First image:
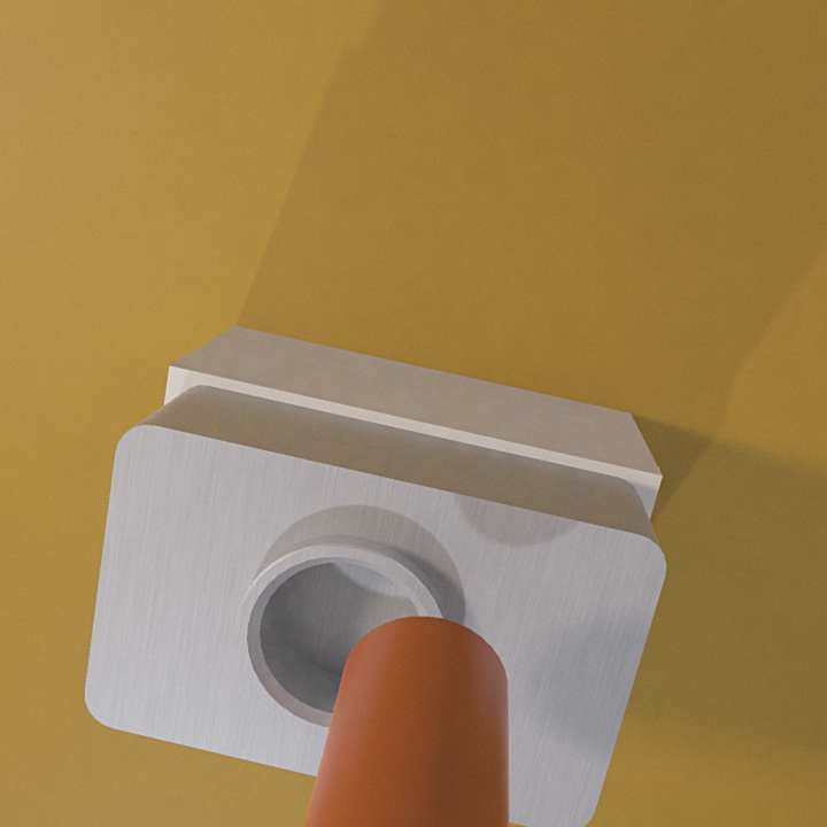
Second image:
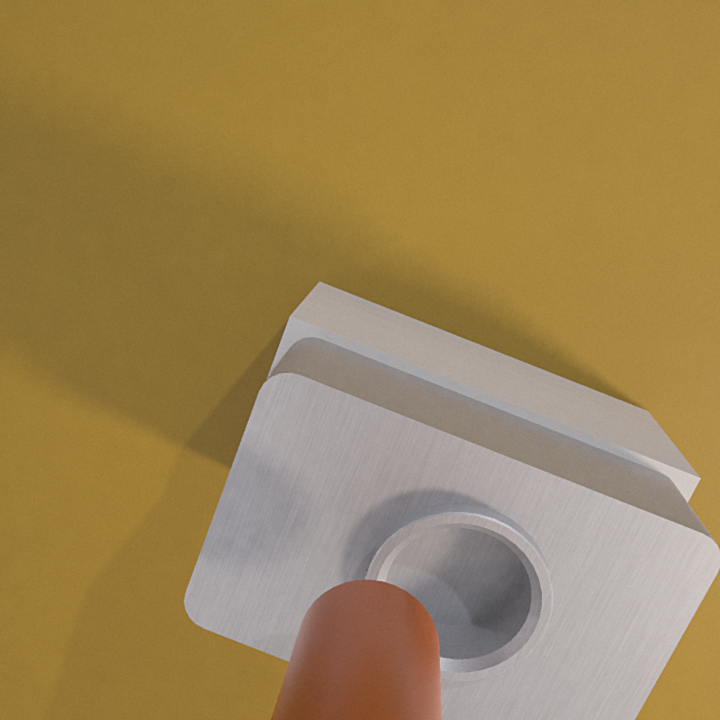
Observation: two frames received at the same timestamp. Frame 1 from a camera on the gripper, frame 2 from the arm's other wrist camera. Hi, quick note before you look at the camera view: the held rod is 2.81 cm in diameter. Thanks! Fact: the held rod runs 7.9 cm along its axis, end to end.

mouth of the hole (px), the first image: [340, 645]
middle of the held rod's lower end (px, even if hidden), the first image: [425, 680]
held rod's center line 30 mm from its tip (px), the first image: [410, 809]
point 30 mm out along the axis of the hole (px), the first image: [309, 734]
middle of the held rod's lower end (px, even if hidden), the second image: [368, 642]
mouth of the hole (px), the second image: [457, 599]
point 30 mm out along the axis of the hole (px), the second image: [461, 685]
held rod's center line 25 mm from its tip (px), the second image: [359, 712]
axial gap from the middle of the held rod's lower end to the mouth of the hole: 17.4 mm
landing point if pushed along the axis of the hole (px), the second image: [375, 597]
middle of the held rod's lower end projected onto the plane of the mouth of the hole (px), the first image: [432, 633]
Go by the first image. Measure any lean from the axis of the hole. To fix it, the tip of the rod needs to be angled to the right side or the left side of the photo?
It needs to be angled to the right side.
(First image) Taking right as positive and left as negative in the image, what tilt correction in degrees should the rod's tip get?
2°
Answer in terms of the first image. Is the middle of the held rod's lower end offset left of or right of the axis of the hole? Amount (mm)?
right, 16.5 mm
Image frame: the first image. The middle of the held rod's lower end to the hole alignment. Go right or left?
left
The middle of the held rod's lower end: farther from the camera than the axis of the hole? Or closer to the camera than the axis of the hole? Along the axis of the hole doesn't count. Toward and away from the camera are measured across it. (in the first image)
closer
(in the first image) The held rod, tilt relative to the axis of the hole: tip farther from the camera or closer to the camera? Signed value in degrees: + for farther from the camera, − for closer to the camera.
-6
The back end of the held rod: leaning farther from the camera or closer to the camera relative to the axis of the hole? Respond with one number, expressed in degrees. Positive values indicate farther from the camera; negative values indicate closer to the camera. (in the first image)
6
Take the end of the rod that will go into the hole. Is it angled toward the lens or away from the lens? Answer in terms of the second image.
Away from the lens
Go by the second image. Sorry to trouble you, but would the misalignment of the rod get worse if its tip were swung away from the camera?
Yes
